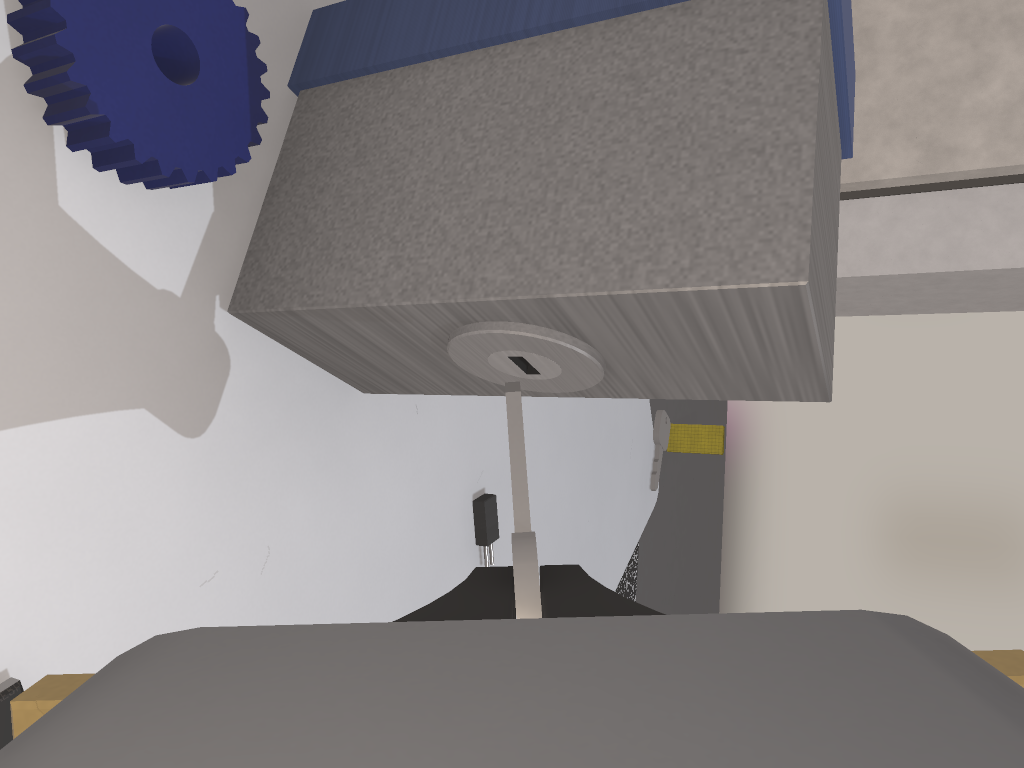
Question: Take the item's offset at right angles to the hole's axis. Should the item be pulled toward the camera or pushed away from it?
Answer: pushed
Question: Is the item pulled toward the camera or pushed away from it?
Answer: pulled
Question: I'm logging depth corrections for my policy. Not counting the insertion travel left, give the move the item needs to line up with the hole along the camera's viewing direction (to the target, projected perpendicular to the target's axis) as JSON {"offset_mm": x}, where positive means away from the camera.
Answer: {"offset_mm": 13.5}
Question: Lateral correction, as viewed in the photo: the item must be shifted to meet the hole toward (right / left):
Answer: Right
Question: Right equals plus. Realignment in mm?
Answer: 1.5 mm
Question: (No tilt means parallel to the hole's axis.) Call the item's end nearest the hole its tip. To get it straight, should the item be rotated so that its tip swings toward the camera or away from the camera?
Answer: Toward the camera
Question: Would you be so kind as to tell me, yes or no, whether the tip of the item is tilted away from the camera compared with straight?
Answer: Yes
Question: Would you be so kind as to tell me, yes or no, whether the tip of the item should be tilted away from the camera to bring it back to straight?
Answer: No
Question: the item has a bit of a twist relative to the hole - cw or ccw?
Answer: cw
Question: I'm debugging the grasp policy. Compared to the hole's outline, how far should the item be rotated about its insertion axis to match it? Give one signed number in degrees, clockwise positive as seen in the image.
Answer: -24°
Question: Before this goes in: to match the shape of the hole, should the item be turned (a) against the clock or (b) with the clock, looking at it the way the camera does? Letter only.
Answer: a
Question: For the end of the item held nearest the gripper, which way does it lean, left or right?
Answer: right
